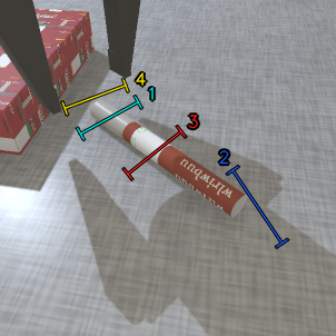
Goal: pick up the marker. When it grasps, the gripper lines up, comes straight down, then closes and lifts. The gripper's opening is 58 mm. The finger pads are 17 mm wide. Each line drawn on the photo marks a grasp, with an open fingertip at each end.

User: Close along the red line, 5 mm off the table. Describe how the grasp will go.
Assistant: It's held firmly, and lifts cleanly.
